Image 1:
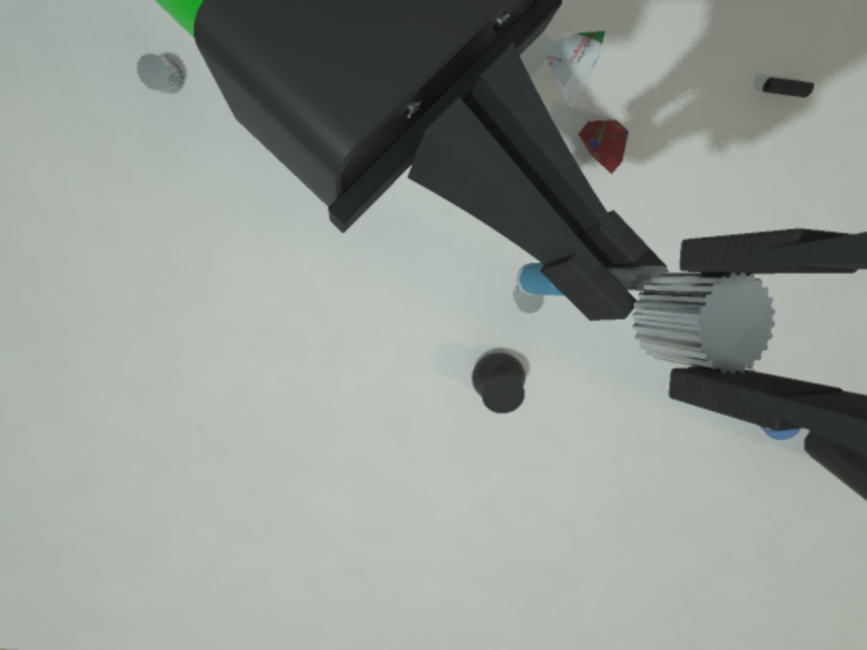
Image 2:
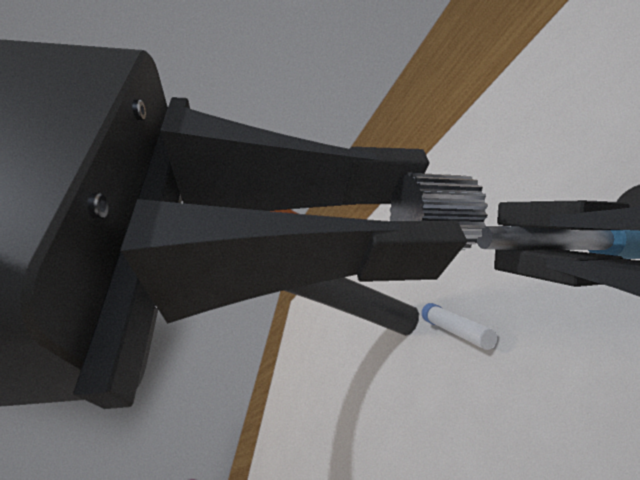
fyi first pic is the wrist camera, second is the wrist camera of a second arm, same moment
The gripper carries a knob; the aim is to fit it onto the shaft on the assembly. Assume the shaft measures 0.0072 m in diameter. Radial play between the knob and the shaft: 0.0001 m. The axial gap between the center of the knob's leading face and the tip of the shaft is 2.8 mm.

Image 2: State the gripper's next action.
Shift the knob 7.4 mm down in the image and 7.2 mm closer to the camera. Then guide it straight on.
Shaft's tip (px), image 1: (660,278)
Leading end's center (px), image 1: (667,316)
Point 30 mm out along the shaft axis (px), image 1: (774,278)
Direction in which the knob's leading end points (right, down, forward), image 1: [-0.30, -0.09, 0.95]
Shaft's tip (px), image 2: (483,237)
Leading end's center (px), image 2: (461,213)
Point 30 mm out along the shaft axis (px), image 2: (390,236)
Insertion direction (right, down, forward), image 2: [0.98, 0.01, 0.18]
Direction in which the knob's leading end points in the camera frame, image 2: [0.98, 0.01, 0.18]
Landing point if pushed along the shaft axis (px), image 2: (469,213)
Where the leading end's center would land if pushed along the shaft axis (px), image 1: (659,315)
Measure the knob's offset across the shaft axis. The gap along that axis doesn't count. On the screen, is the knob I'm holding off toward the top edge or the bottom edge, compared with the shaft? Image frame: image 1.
bottom
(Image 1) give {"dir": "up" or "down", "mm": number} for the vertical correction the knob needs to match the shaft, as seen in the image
{"dir": "up", "mm": 10.3}
